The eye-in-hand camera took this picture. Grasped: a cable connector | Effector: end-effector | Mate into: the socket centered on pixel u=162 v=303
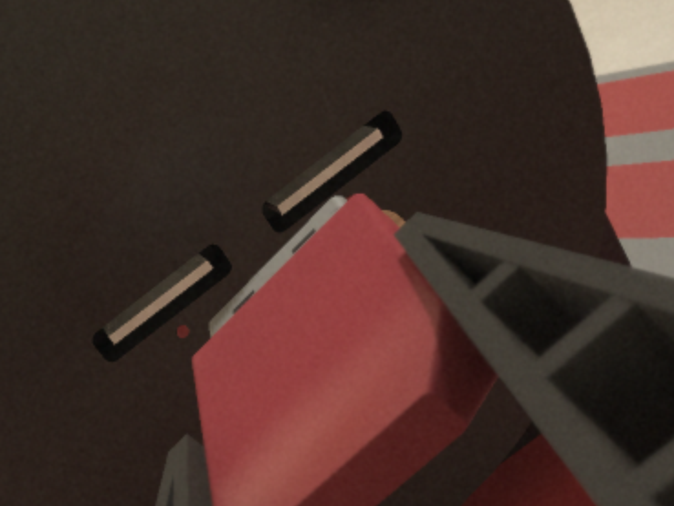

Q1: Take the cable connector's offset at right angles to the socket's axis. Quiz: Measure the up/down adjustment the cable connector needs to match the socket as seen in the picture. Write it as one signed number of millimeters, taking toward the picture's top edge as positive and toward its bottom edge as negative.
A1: -10.0 mm
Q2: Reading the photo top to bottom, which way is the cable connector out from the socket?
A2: Toward the top
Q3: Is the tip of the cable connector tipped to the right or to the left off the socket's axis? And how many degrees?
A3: right, 11°
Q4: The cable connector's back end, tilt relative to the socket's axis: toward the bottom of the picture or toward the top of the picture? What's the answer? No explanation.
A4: down
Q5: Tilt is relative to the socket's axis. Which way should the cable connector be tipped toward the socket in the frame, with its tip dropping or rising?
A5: dropping
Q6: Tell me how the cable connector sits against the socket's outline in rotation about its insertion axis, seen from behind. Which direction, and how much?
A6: Counterclockwise, 14 degrees
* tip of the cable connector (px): (283, 273)
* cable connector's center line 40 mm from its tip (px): (346, 423)
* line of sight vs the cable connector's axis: 22°
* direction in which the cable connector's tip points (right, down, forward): [0.00, -0.46, 0.89]
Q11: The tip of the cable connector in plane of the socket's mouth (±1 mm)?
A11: no
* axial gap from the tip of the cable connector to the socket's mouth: 24.5 mm
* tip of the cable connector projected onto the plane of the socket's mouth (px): (227, 237)
